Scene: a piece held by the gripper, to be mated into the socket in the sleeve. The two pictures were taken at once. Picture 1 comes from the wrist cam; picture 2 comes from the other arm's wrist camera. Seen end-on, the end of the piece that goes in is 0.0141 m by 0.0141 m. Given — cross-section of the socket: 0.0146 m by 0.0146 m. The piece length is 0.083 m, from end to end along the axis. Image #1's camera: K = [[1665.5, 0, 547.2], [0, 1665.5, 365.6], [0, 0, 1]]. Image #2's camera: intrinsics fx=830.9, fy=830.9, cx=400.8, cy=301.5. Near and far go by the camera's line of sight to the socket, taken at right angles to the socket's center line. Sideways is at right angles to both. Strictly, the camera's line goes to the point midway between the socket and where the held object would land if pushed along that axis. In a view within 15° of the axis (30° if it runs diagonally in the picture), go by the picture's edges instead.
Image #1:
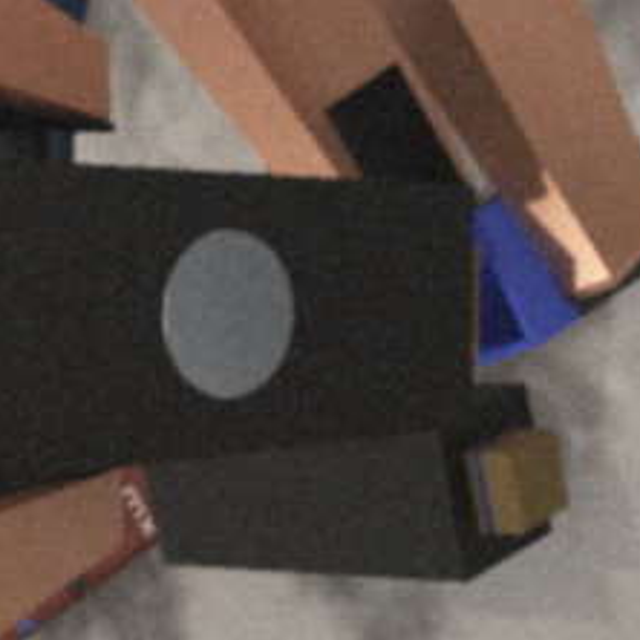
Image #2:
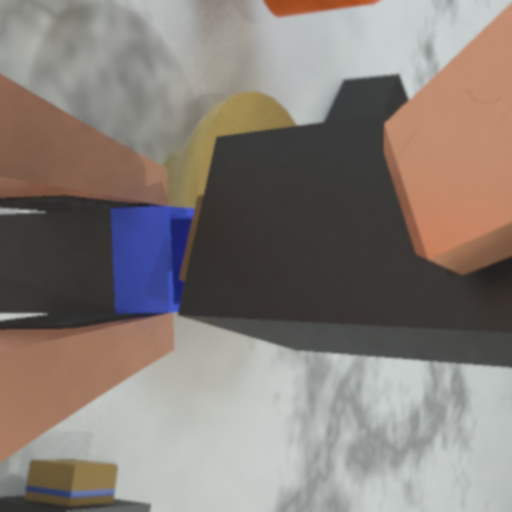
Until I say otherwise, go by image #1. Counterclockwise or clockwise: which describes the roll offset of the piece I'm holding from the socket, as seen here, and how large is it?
Clockwise, 18°.

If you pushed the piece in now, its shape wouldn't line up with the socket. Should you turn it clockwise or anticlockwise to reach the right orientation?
Turn it anticlockwise.

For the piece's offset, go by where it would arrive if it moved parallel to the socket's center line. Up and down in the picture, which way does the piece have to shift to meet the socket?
Down

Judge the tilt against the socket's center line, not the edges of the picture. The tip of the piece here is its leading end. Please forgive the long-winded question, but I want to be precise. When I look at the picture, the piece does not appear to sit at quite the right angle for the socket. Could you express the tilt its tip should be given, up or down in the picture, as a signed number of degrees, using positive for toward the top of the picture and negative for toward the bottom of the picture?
+18°

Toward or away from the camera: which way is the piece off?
Toward the camera

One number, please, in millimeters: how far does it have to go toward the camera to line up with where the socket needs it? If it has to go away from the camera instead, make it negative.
-1.5 mm

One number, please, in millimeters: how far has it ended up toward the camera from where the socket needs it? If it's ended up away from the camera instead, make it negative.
+1.5 mm
